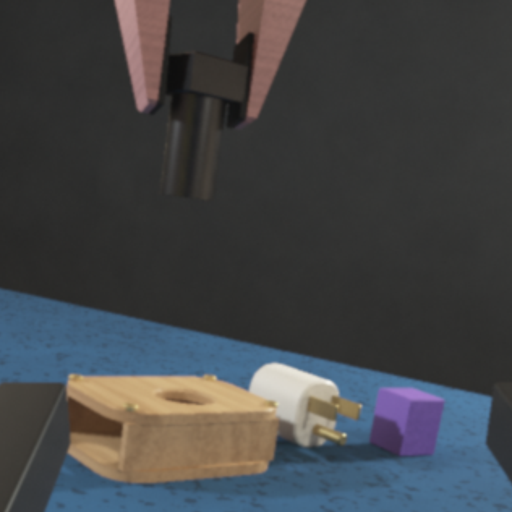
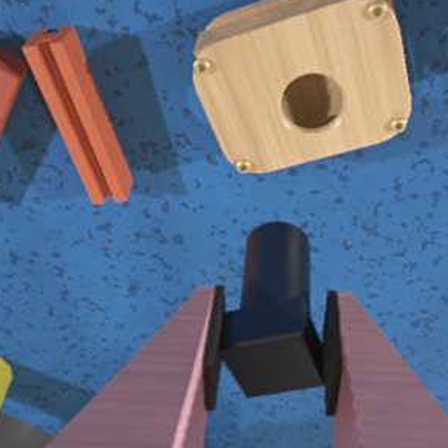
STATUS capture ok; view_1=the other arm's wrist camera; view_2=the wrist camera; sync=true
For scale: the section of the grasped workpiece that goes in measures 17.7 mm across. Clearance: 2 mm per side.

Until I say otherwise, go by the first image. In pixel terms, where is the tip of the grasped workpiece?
[186, 197]
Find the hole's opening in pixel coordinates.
[184, 395]
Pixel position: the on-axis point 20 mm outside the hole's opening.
[192, 340]
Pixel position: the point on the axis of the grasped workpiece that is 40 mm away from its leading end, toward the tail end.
[203, 67]
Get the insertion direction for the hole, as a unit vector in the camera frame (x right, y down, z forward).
[-0.14, 0.96, 0.24]
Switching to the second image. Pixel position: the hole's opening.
[312, 106]
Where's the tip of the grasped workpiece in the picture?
[277, 246]
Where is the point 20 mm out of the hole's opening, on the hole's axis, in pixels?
[312, 137]
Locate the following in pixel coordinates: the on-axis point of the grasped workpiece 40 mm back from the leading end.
[272, 361]
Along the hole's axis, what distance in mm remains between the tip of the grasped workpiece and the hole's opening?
67.5 mm
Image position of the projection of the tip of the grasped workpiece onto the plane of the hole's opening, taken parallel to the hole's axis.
[283, 120]
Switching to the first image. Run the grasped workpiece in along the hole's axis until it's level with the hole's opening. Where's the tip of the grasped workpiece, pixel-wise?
[161, 398]
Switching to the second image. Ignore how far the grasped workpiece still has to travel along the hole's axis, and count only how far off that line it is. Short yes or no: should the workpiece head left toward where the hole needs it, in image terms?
No
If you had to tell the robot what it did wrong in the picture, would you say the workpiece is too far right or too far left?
I'd say it's too far left.
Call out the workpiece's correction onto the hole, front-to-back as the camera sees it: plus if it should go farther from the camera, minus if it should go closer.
-5.4 mm
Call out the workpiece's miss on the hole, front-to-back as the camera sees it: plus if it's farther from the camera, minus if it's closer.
+5.4 mm
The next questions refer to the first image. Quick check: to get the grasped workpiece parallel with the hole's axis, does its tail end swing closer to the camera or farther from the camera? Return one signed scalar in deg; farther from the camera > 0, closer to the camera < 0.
0
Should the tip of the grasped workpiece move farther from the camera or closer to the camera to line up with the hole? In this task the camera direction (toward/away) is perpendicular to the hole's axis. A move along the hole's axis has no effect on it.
farther
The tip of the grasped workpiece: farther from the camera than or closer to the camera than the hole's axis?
closer
